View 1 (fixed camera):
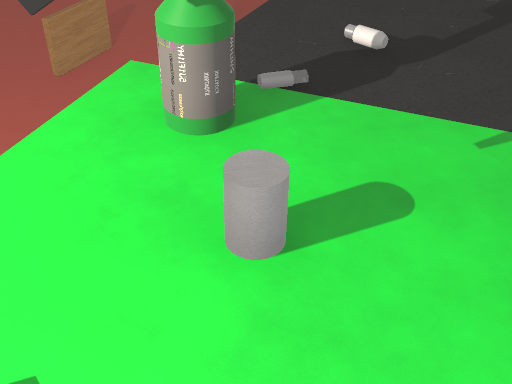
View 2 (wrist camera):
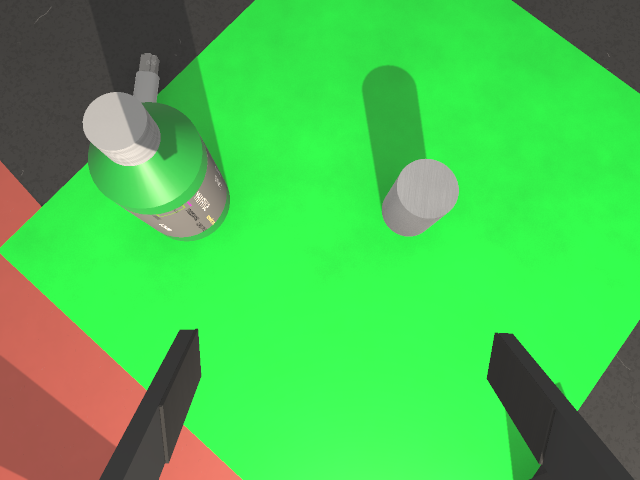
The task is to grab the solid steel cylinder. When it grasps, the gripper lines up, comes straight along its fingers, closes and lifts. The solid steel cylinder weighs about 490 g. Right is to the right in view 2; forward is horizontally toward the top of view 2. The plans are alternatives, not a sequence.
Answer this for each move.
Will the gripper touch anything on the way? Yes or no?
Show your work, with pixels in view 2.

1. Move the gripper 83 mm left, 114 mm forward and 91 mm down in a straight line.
Path of the gripper's tip: (346, 354) to (189, 145)
Height above the table: 156 mm to 65 mm
After 107 mm, a finger hits the bottle at (124, 176).
Answer: Yes

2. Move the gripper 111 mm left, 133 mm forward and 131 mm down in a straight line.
Path of the gripper's tip: (346, 354) to (164, 142)
Height above the table: 156 mm to 25 mm
After 109 mm, a finger hits the bottle at (124, 193).
Answer: Yes
